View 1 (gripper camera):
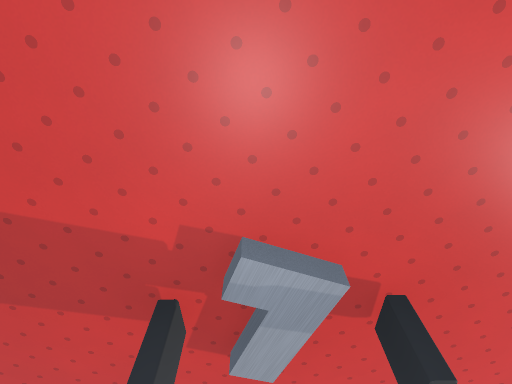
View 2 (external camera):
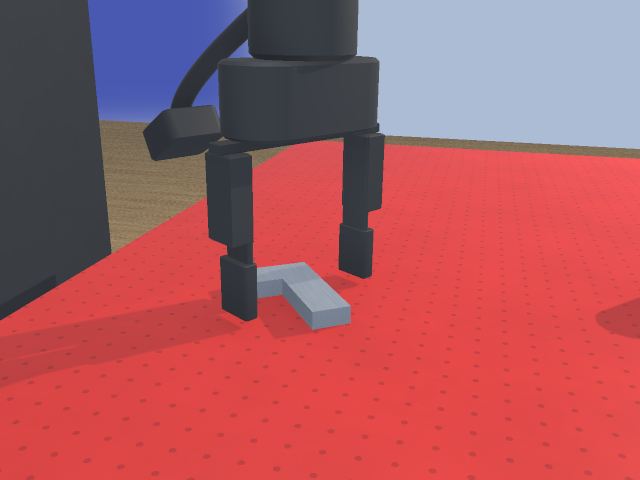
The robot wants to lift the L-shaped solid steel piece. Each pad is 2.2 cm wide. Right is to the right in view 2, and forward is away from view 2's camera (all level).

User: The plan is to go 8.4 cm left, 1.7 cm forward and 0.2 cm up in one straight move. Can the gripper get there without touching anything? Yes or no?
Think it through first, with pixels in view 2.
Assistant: Path of the gripper's tip: (301, 291) to (176, 277)
Height above the table: 0.5 cm to 0.6 cm
After 3.4 cm, a finger hits the L-shaped solid steel piece at (304, 261).
Answer: No
